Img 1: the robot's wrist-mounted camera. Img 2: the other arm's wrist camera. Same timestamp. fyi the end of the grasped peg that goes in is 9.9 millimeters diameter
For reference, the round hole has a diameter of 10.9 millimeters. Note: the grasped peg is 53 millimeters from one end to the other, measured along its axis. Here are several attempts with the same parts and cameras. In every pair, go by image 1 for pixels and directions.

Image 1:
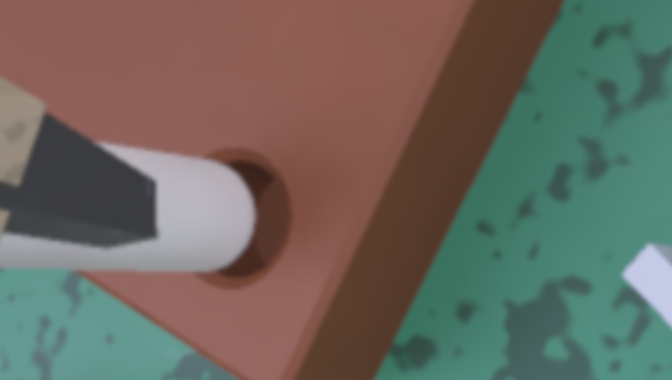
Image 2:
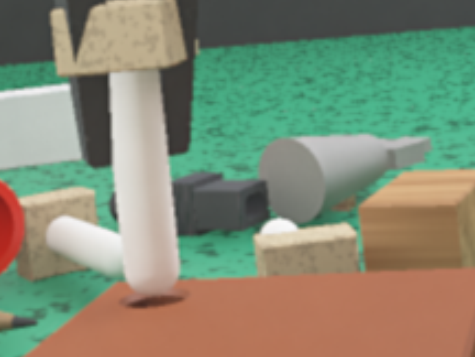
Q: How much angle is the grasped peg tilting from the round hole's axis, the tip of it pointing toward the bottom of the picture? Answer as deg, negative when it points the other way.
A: 0

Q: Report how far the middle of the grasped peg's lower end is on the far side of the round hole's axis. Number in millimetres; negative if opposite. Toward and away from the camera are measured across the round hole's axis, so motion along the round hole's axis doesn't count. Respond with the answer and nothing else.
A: 0.0

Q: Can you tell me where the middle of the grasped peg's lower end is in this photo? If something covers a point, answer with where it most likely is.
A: (228, 218)

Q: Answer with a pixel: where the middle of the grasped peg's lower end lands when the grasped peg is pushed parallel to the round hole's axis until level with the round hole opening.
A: (230, 219)

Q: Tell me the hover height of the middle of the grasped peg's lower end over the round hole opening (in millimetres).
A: 0.5 mm

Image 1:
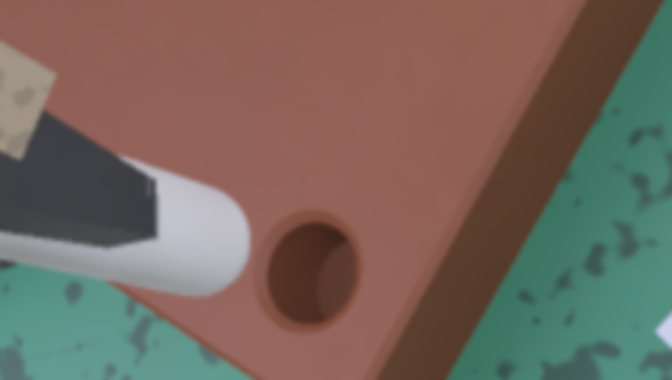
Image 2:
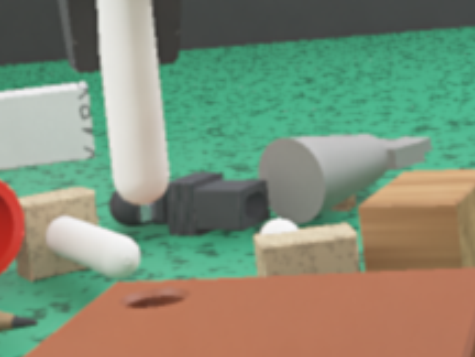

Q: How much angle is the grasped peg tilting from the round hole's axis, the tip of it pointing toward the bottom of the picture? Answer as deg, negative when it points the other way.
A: 0

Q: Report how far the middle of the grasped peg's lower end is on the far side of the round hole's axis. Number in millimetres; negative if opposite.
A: -0.1

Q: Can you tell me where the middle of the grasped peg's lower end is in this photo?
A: (223, 249)

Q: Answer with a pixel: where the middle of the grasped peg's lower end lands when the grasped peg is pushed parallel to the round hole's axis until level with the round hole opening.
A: (307, 271)

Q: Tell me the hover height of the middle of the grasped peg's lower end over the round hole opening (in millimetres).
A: 17.1 mm

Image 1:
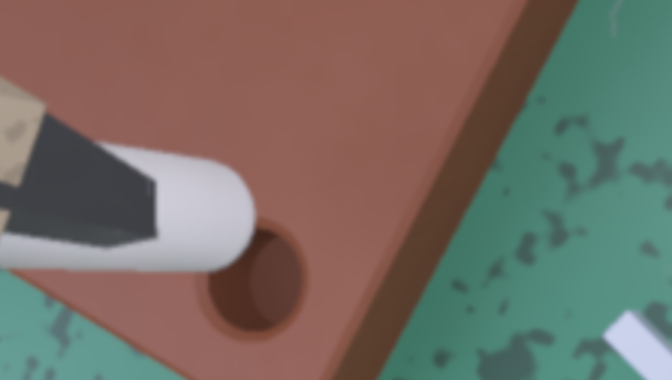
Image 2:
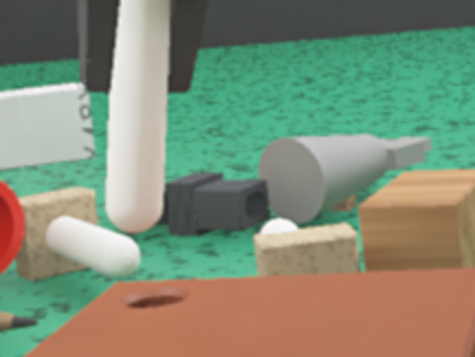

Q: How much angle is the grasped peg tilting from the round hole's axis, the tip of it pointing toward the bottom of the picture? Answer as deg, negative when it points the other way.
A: -1

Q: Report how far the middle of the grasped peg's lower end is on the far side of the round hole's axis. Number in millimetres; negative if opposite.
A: -2.8

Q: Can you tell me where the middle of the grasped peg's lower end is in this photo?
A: (228, 218)

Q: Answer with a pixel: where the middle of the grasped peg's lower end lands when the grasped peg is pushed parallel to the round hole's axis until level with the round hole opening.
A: (280, 226)

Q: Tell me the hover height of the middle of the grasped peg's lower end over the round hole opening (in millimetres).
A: 13.5 mm

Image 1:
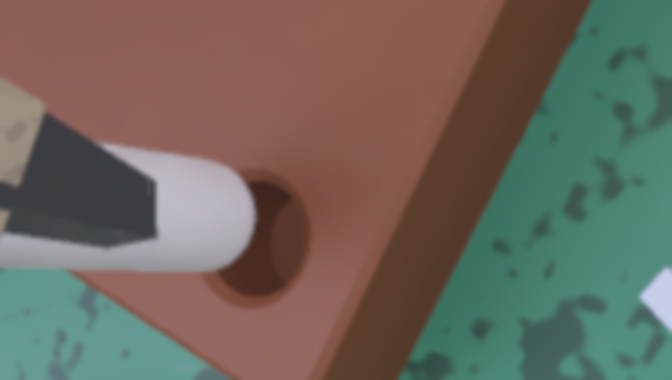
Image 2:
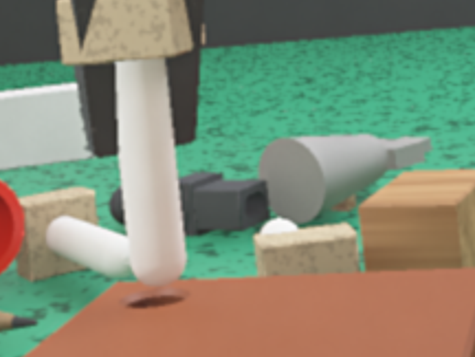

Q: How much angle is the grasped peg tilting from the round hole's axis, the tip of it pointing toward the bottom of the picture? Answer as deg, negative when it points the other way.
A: 0

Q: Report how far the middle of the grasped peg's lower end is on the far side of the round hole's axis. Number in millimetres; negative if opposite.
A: +1.2

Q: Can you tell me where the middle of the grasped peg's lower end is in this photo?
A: (228, 218)

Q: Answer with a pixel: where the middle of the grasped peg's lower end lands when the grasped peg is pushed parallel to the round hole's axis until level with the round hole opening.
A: (241, 220)

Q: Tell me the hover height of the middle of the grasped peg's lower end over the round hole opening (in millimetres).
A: 2.4 mm
